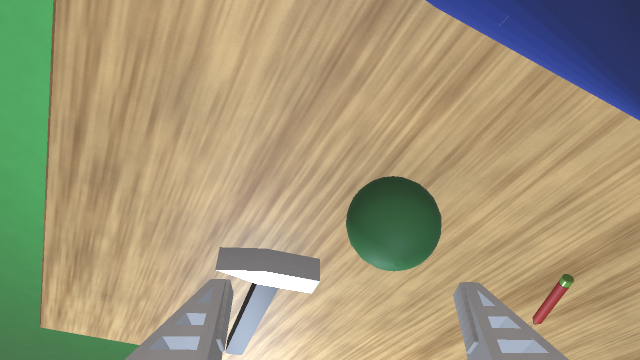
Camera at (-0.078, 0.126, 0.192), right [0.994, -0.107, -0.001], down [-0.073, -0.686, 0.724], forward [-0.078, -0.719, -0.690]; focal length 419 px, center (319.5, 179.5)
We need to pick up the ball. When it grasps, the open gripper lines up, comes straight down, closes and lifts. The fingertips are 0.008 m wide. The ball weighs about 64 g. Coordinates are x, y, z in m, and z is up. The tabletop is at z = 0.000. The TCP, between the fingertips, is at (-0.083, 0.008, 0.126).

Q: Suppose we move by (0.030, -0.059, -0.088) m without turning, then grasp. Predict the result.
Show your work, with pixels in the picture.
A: Open fingertips: (335, 193) and (461, 195)
Their height above the table: 0.038 m
Way in: clear.
Between the pads: nothing. They close 0.005 m to the side of it.
Answer: The fingers miss it, and close on air.
